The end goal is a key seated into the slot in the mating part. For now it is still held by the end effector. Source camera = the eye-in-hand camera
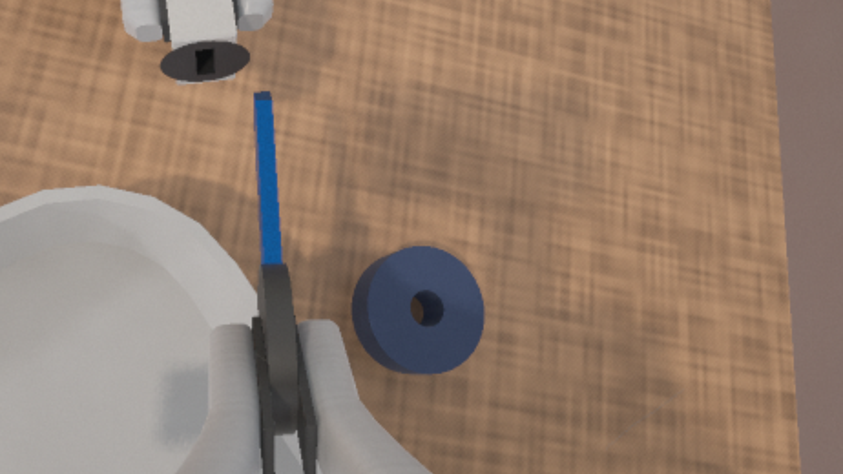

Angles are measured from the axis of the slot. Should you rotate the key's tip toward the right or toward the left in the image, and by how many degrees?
Toward the left, 5°
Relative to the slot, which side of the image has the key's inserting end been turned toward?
Right
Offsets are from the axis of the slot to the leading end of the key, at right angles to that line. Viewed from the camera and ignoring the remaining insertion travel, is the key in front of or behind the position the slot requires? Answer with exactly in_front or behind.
in_front
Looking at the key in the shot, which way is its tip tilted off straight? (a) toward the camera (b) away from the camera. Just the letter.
b
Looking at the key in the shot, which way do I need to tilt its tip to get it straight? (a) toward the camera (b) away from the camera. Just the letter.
a
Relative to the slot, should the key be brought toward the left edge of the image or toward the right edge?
It should be brought toward the left edge.
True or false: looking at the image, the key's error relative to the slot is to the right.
True
